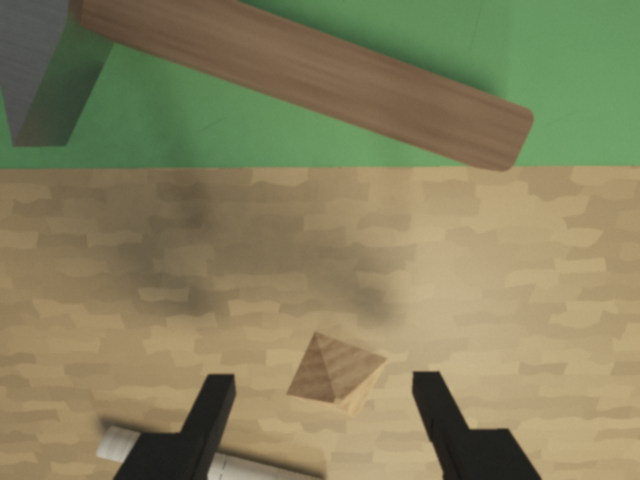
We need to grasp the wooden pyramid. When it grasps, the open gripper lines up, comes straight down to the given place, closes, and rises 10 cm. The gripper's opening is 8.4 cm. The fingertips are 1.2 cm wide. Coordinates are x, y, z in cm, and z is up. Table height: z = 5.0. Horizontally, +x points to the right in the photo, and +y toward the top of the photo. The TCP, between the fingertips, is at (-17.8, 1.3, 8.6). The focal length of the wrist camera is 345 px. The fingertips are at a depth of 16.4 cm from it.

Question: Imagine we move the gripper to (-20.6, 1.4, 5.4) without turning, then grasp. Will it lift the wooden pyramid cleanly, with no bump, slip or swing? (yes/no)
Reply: no

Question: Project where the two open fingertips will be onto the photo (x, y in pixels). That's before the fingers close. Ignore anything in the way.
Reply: (199, 344) and (347, 342)

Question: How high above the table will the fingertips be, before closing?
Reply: 0.4 cm
